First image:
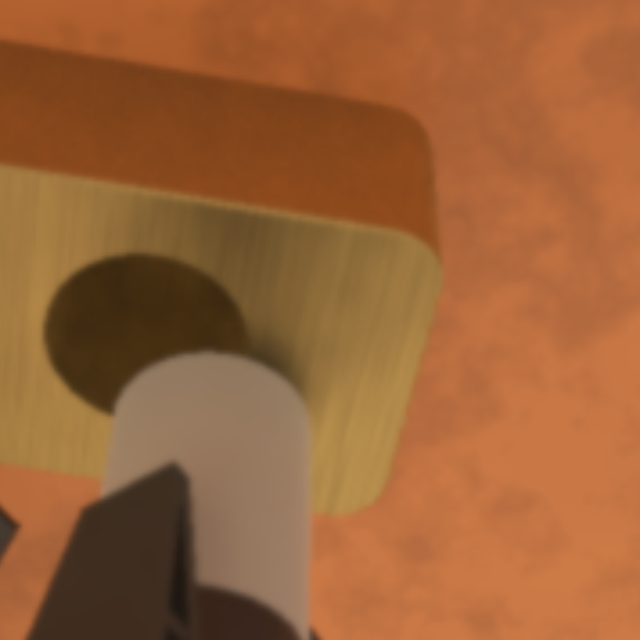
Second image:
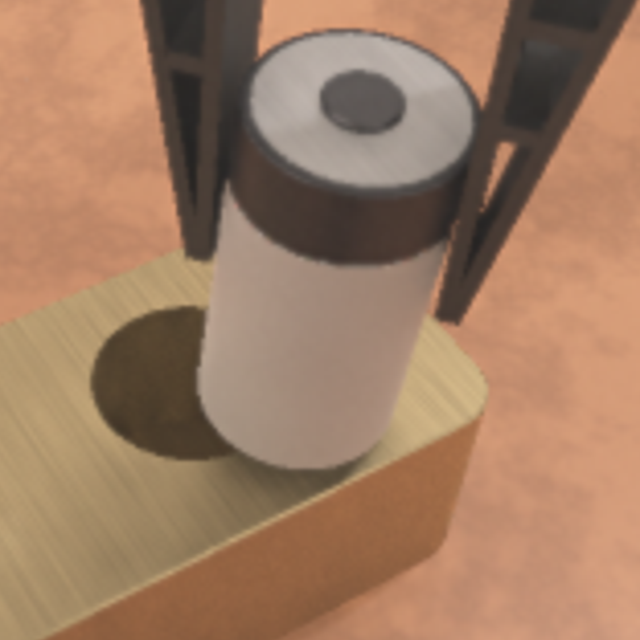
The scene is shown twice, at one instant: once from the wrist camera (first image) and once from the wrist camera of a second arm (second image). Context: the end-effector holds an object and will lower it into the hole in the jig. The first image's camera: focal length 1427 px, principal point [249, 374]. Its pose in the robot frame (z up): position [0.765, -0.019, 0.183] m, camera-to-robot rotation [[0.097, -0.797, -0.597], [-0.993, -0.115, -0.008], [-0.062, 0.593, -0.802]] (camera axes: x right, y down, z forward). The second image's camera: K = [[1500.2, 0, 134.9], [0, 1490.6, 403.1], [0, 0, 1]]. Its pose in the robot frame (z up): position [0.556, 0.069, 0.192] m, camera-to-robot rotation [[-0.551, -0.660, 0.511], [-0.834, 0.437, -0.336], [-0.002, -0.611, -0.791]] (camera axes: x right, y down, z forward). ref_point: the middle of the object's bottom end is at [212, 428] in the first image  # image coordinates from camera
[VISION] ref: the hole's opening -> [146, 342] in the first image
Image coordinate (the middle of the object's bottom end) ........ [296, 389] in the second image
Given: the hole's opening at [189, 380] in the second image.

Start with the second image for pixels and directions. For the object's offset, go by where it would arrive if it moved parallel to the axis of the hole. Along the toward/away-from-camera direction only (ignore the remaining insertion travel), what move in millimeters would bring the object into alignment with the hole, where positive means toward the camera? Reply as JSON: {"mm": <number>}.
{"mm": -2.1}
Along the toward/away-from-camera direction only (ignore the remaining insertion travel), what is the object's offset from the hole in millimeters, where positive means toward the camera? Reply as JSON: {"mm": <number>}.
{"mm": 2.1}
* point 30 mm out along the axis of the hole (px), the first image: [114, 497]
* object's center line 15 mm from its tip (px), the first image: [205, 509]
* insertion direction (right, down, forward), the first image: [0.06, -0.59, 0.80]
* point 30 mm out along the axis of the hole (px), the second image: [196, 224]
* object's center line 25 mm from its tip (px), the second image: [325, 264]
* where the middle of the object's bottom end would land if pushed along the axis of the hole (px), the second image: [294, 401]
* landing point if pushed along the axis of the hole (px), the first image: [213, 416]
